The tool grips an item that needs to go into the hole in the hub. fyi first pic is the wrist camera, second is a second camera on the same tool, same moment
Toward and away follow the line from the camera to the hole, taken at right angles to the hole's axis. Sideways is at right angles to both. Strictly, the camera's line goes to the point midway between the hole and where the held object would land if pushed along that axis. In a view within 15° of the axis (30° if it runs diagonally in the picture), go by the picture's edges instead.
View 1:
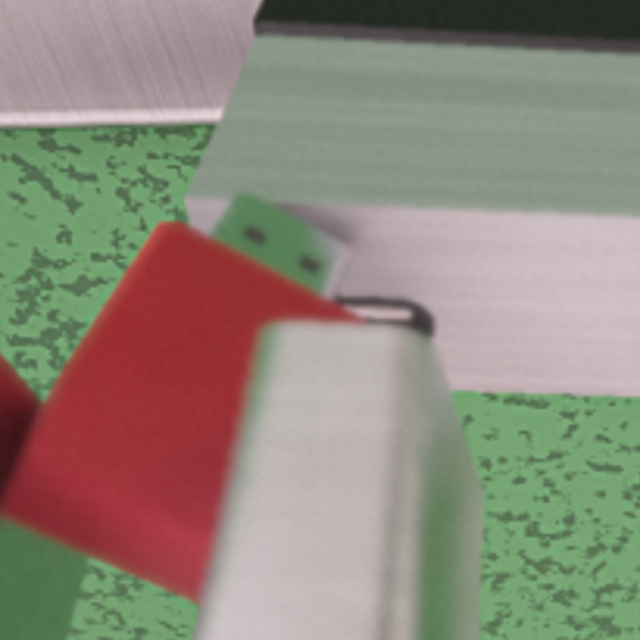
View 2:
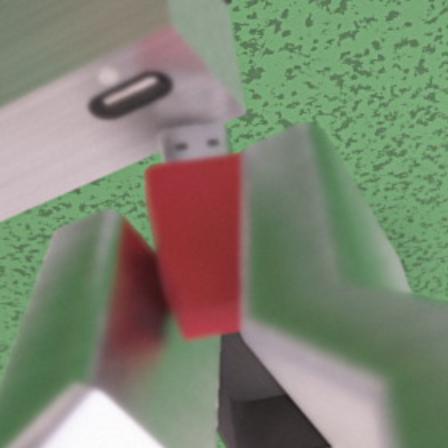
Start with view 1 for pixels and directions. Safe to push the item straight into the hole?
No. Swing the item's back end 6° to the right, pivoting on its tip. Turn it 32° anticlockwise, as seen from its back end. Shift the item 5.7 mm to the right and 7.1 mm further from the camera. Then guide it straight in.

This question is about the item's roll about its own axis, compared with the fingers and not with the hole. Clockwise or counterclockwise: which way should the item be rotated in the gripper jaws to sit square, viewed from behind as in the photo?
Counterclockwise

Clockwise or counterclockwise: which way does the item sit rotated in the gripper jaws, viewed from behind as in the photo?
Clockwise
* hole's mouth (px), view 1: [357, 321]
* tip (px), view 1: [293, 228]
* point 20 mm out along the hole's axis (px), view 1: [289, 555]
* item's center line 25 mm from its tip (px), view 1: [127, 529]
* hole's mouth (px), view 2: [130, 96]
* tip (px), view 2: [191, 131]
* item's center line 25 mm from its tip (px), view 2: [239, 312]
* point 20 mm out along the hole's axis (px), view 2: [140, 249]
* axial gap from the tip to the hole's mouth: 0.6 mm
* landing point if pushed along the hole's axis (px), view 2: [191, 127]
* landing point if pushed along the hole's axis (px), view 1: [295, 222]
